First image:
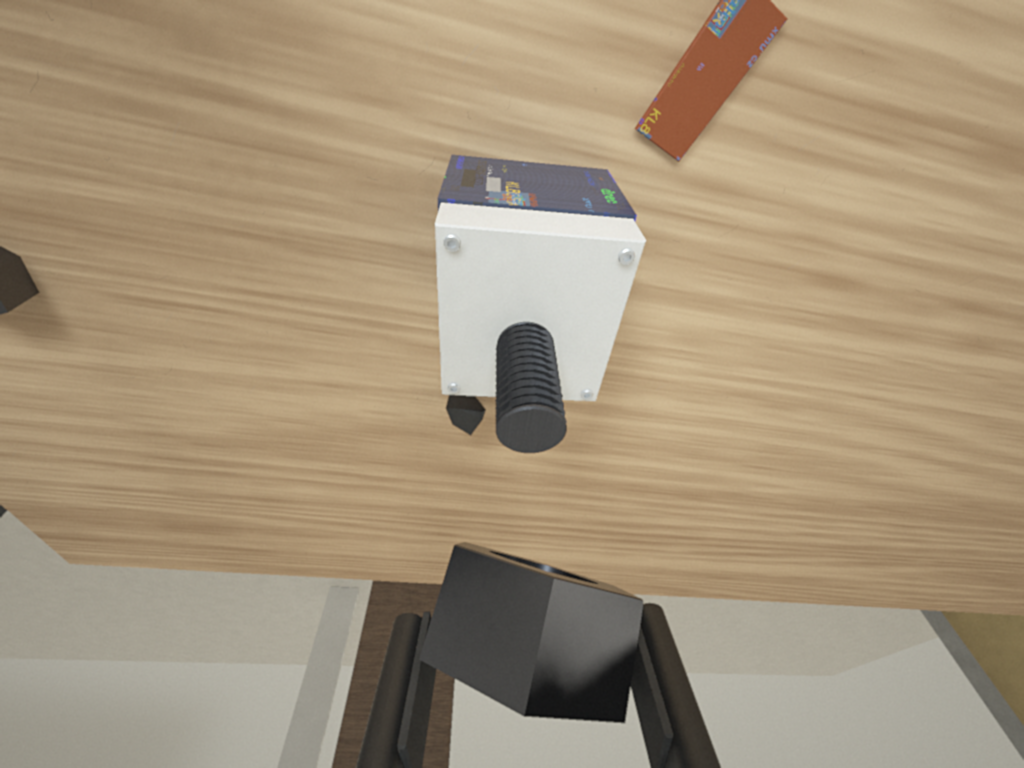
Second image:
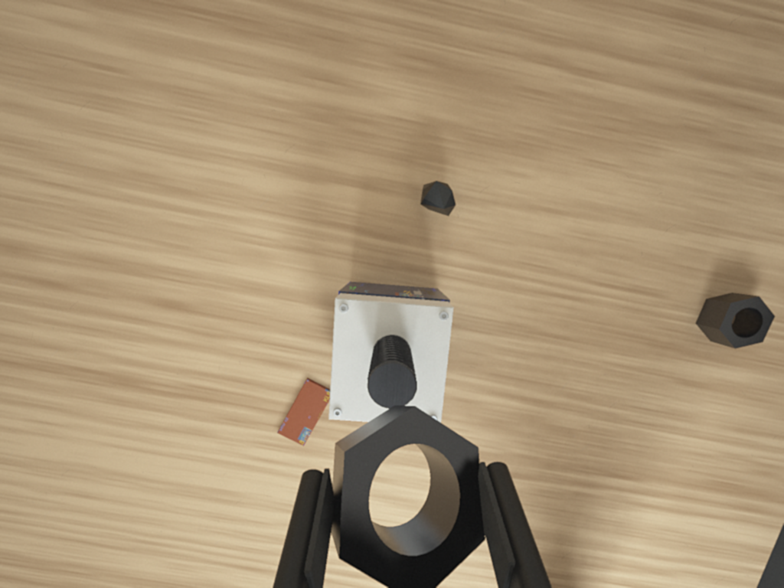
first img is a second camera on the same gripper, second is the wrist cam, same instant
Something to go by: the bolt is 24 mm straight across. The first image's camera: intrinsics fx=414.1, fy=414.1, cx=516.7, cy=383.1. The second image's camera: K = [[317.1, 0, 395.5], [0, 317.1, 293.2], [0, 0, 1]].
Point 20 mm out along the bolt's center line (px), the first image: [535, 486]
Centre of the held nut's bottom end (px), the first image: [542, 566]

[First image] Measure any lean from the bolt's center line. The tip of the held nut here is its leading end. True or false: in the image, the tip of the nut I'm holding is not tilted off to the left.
True
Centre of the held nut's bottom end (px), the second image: [393, 479]
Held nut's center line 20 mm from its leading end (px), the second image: [415, 496]

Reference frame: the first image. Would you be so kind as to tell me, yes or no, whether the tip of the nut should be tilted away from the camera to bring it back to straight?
Yes
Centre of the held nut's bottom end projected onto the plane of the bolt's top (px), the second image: [393, 405]
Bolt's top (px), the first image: [531, 432]
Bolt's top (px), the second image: [392, 386]
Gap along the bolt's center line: 47.1 mm

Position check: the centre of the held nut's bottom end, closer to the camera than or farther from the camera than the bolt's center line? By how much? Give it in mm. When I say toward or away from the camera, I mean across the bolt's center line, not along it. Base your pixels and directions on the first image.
Closer, 9.6 mm

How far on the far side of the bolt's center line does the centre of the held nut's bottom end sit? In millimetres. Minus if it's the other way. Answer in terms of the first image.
-9.6
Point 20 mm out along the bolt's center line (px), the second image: [392, 408]
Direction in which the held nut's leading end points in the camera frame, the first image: [0.26, -0.90, 0.34]
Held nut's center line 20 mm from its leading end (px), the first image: [518, 669]
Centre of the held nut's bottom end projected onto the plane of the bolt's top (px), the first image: [530, 412]
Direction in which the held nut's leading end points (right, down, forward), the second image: [-0.29, 0.31, 0.90]
